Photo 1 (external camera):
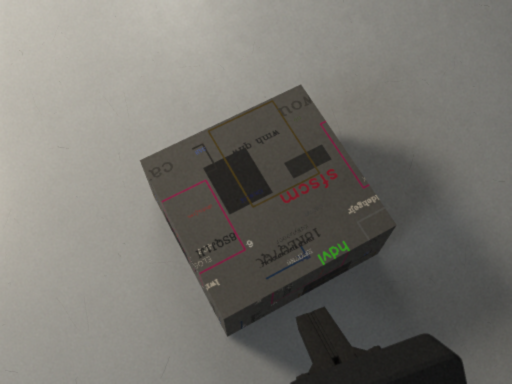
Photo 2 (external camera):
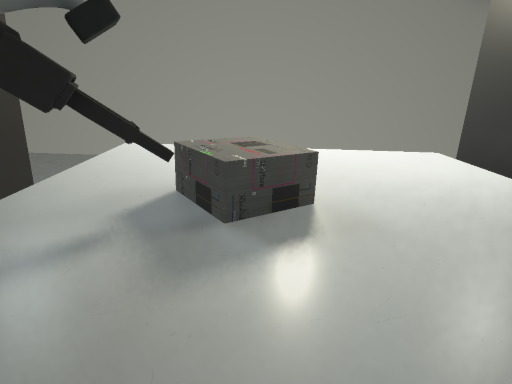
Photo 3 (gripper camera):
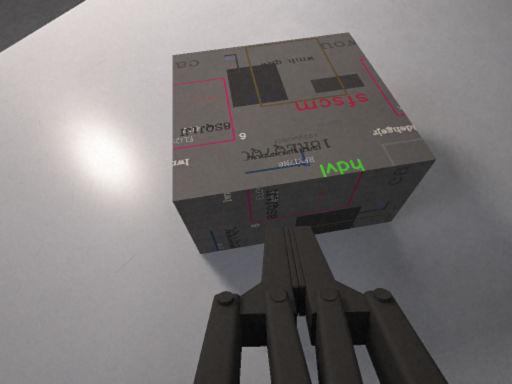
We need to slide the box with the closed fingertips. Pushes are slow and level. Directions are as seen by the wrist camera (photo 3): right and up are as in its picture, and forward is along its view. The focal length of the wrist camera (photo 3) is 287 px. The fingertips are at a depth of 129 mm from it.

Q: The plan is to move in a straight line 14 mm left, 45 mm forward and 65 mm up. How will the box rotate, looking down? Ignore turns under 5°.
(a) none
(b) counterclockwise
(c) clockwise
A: c

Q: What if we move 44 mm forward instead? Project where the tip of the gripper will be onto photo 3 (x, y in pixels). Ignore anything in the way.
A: (279, 227)

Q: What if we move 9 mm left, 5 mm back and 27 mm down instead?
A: (269, 302)

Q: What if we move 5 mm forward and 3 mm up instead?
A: (287, 230)
